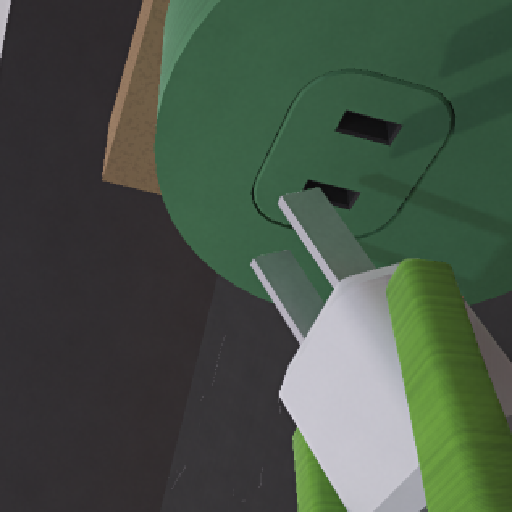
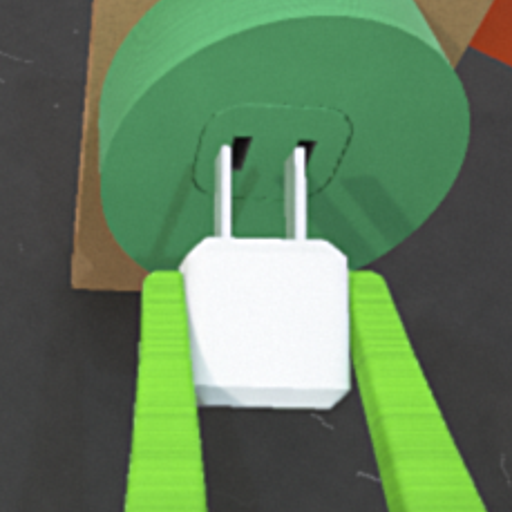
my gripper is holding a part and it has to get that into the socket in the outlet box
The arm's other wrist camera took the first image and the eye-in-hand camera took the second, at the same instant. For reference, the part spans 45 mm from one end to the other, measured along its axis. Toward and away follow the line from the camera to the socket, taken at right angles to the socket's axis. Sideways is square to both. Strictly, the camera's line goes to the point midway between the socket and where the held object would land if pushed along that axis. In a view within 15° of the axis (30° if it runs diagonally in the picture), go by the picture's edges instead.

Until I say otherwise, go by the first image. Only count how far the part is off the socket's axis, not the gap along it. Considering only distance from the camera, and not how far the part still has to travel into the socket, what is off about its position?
It is too far from the camera
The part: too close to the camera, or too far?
Too far
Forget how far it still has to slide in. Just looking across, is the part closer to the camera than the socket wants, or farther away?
farther away
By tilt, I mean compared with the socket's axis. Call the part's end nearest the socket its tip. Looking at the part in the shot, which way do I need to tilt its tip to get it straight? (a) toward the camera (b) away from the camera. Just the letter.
b
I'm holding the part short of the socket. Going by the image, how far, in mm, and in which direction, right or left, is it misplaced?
9.8 mm, left
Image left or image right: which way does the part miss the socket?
Image left
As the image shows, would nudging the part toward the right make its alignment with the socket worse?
No
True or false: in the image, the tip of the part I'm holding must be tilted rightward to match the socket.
True
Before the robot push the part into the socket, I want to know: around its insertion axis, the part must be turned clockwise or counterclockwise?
Clockwise
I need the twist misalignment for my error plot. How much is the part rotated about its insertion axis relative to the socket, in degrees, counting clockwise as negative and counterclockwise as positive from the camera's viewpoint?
4°
